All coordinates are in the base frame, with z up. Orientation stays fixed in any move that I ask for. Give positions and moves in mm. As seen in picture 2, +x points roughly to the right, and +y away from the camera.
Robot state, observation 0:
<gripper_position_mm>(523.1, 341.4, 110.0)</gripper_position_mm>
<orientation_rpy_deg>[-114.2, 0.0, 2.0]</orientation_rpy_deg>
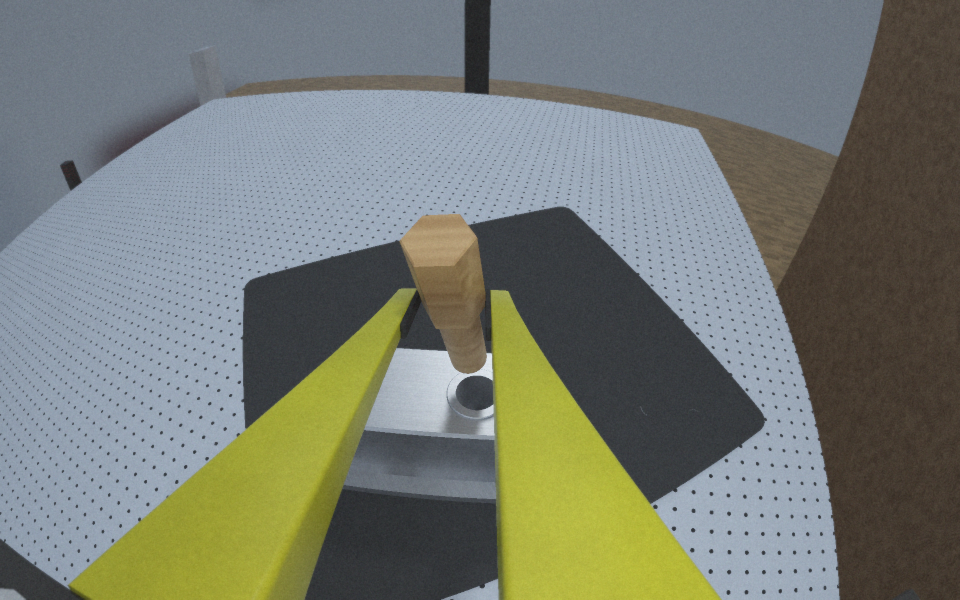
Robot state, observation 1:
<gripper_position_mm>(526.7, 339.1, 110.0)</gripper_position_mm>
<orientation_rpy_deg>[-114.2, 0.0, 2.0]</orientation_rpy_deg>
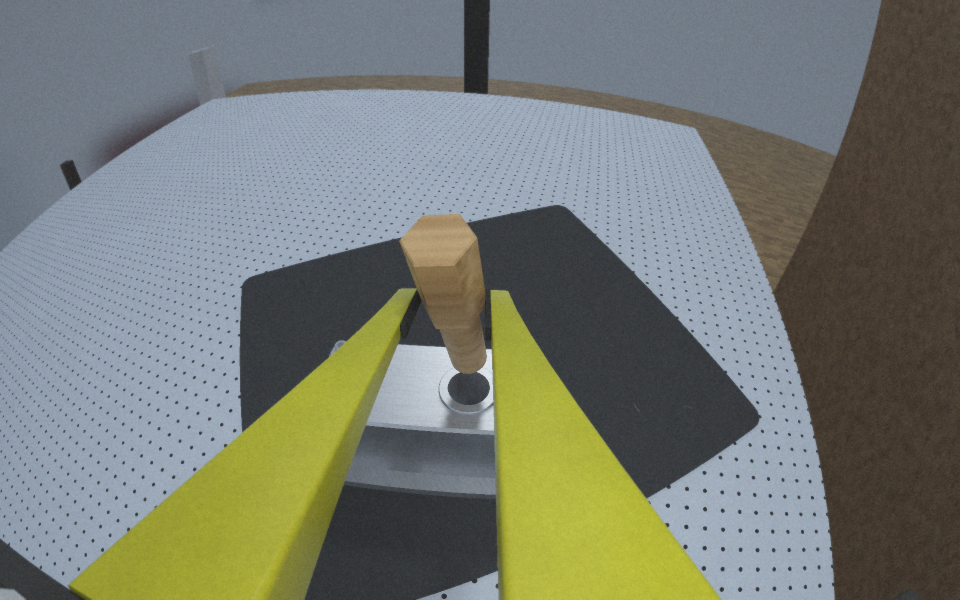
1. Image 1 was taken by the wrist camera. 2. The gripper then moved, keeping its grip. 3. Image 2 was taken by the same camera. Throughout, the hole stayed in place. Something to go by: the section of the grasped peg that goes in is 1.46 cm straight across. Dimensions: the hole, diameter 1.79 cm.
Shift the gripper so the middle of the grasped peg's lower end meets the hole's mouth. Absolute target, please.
(526.9, 335.3, 94.3)
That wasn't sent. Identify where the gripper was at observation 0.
(523.1, 341.4, 110.0)
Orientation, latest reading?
[-114.2, 0.0, 2.0]
